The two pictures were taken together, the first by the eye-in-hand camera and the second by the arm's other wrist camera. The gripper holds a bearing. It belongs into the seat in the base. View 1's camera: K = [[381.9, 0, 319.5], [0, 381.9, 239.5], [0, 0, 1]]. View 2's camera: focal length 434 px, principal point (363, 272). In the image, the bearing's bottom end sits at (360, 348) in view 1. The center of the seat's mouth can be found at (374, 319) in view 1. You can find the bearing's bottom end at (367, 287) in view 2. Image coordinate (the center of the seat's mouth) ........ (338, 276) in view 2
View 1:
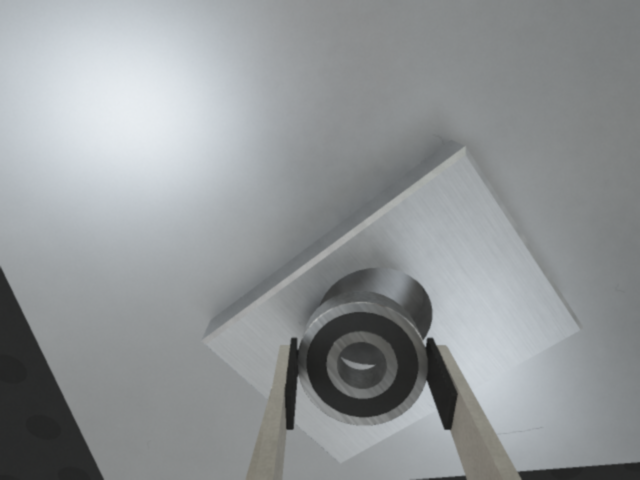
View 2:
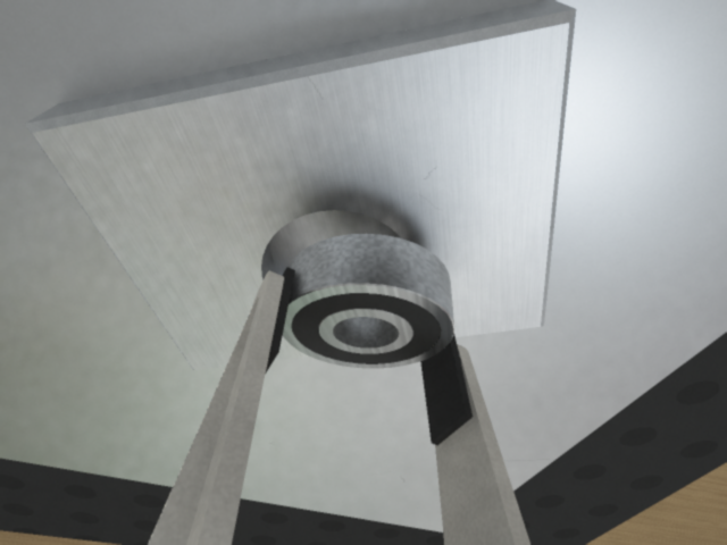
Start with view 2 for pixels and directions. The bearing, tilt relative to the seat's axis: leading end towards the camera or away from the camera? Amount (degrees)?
15.4° towards

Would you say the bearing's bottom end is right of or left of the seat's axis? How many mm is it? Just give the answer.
8.7 mm right

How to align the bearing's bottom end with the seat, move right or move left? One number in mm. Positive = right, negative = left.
-8.7

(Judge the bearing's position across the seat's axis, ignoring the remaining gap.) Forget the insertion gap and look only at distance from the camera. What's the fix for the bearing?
Move it away from the camera.

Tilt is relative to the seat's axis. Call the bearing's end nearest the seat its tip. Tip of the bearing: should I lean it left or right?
Left.

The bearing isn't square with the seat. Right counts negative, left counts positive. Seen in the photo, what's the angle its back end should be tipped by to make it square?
-1.9°
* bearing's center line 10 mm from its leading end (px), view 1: (361, 359)
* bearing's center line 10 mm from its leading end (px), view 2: (366, 318)
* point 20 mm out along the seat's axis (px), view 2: (334, 324)
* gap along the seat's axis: 8.9 mm
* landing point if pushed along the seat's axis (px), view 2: (367, 267)
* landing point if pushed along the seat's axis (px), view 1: (358, 334)
